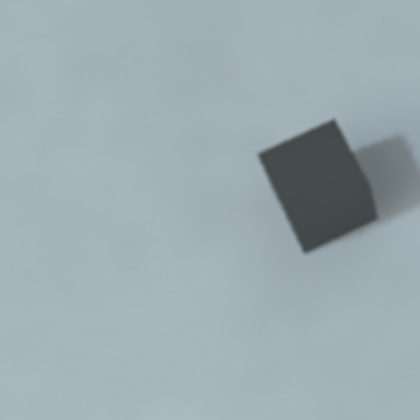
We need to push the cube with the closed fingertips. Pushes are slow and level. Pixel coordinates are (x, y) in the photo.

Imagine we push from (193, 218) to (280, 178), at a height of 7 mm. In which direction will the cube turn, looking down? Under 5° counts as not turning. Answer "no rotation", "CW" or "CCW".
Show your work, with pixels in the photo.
In the photo, it goes mostly right.
The center of mass is at (319, 187). Projected to the push's height, it's at (321, 193).
The push's line passes above the center of mass.
Pushing right, above the center of mass, turns it clockwise.
Answer: CW
